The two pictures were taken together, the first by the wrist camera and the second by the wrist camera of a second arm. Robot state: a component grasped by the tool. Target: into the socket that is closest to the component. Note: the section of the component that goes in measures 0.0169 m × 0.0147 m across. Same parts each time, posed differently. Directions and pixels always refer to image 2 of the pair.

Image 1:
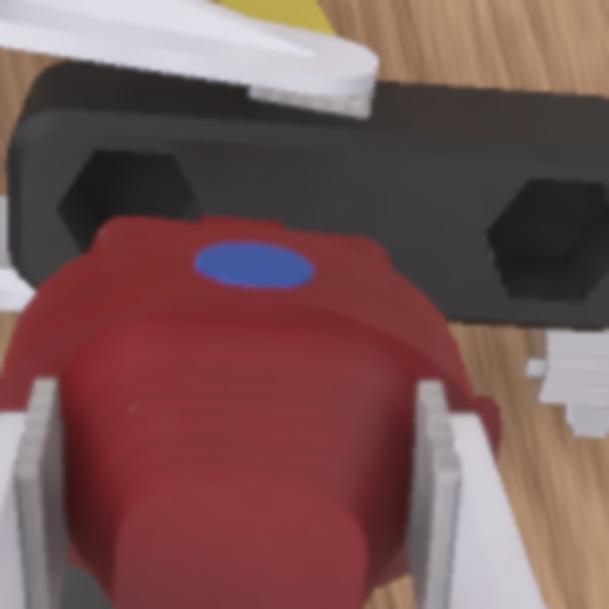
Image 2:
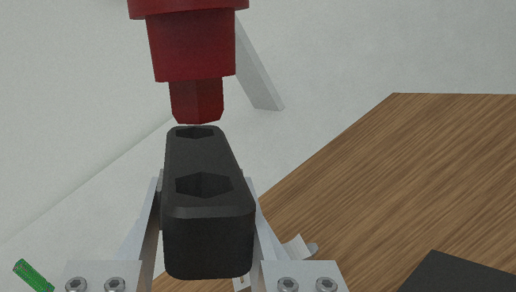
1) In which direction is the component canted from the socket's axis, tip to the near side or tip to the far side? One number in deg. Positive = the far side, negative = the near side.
0
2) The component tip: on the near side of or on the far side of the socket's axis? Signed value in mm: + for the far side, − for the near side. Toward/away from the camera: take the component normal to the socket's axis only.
12.7
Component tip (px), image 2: (198, 119)
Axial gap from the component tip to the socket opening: 15.4 mm

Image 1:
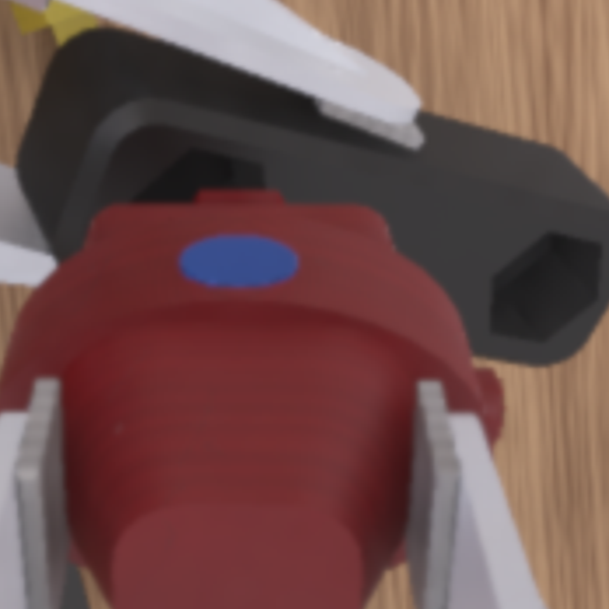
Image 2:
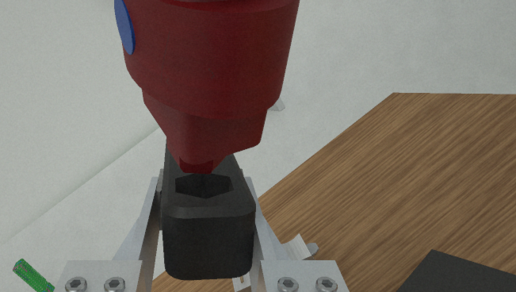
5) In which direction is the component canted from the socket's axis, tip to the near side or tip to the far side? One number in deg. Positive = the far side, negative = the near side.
21
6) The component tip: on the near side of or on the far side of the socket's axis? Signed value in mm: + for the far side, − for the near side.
1.6
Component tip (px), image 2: (198, 158)
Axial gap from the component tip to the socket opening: 7.1 mm

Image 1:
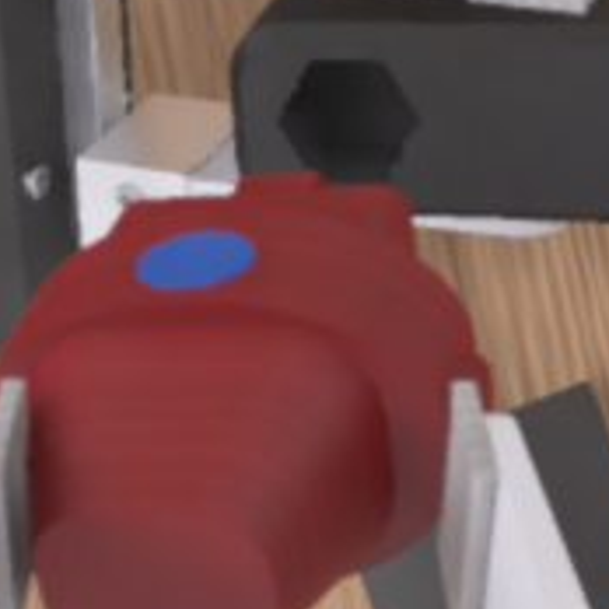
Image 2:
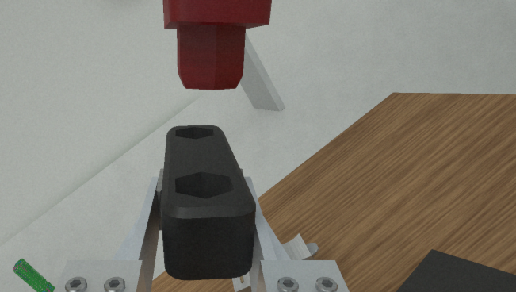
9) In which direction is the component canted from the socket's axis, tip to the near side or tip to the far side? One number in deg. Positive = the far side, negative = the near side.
-3
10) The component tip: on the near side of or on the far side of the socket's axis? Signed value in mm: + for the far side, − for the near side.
-1.3
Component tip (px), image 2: (208, 87)
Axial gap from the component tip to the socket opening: 26.6 mm

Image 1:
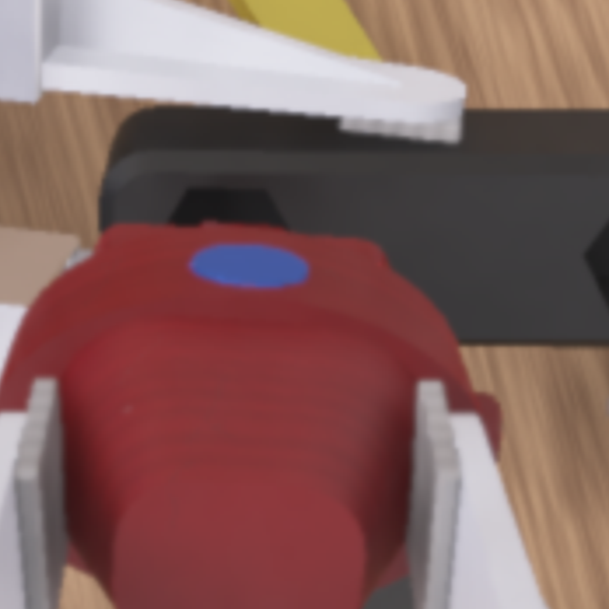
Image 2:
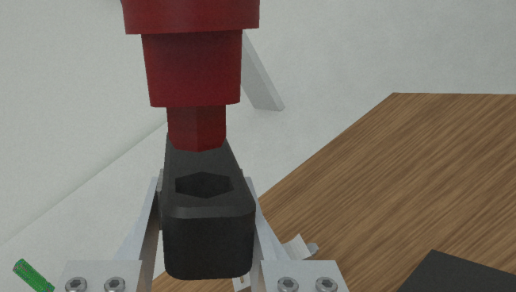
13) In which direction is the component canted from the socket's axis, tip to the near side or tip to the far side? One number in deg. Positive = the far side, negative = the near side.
0
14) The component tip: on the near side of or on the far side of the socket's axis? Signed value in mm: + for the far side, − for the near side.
1.2
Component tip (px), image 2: (198, 144)
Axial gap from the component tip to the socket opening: 11.4 mm

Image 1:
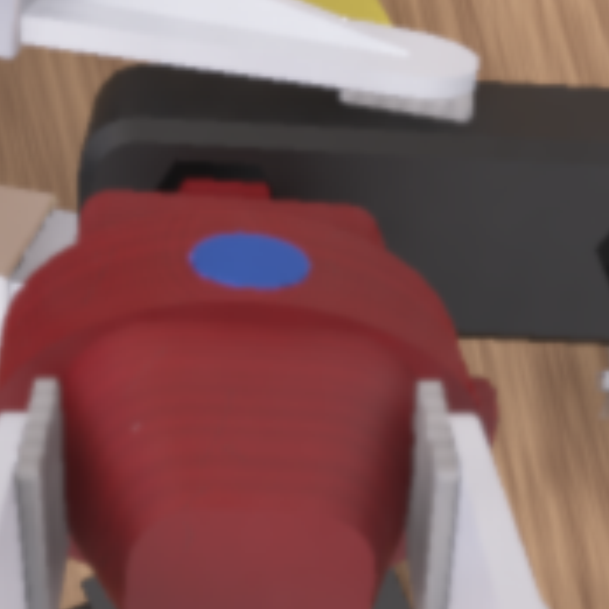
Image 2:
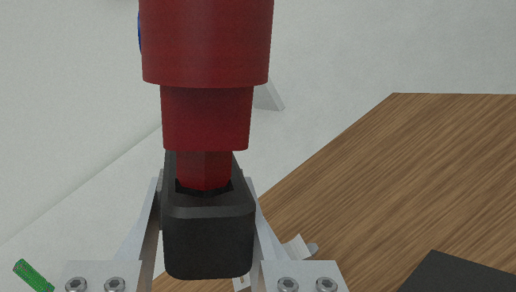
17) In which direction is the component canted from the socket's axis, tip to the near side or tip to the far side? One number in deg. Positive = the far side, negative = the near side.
-3
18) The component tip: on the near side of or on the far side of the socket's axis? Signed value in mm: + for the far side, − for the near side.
0.6
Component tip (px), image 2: (203, 181)
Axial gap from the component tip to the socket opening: 0.5 mm
